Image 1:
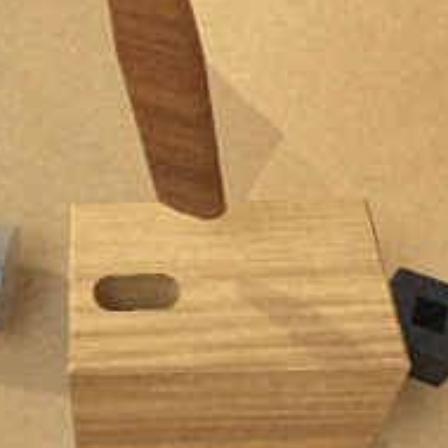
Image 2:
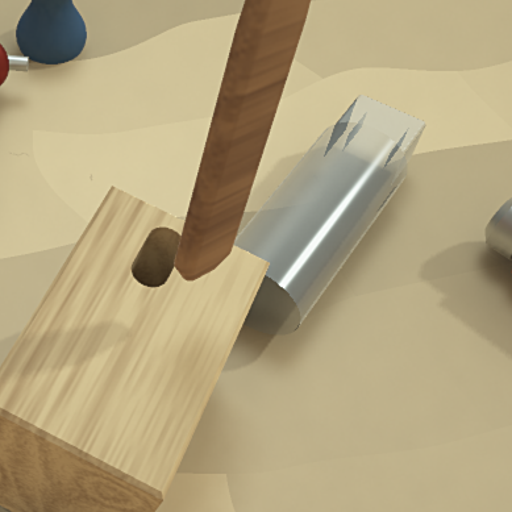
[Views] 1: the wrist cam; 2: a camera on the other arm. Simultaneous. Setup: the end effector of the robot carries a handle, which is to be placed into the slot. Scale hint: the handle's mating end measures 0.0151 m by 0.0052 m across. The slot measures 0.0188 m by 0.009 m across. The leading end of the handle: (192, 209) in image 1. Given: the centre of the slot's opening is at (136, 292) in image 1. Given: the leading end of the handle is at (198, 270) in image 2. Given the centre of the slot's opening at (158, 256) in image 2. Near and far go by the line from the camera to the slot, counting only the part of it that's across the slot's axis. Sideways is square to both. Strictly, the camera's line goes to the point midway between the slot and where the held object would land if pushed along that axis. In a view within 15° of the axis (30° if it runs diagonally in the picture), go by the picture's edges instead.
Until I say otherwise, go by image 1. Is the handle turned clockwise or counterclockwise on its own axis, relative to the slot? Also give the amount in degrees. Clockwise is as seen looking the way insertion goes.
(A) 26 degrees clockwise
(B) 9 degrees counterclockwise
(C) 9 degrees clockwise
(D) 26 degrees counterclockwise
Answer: A
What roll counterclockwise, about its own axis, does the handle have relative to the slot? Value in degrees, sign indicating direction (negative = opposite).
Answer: -26
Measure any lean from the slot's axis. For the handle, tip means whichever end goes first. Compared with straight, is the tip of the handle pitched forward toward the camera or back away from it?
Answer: The tip is pitched back away from the camera.
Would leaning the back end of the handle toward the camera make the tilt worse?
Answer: Yes
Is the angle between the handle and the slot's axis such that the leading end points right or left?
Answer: Right
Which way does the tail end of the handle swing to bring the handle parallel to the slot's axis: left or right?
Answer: Right
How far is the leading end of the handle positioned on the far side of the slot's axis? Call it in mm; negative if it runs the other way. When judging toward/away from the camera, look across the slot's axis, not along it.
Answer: 11.1
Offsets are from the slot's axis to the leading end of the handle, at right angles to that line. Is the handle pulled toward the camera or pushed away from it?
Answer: pushed
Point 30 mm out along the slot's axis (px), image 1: (139, 209)
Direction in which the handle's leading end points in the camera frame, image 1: [0.16, 0.53, 0.83]
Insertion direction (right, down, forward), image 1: [0.00, 0.67, 0.75]
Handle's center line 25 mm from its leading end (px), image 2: (227, 173)
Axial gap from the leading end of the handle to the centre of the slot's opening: 16.1 mm
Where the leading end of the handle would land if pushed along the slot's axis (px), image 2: (177, 311)
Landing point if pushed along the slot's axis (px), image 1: (188, 252)
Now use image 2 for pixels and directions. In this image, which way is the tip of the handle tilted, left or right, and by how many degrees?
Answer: Right, 9 degrees
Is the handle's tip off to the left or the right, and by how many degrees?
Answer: The right, 9°
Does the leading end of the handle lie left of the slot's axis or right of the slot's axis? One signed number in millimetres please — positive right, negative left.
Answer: 9.5
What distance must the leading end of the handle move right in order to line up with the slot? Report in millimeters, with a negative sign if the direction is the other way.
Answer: -9.5
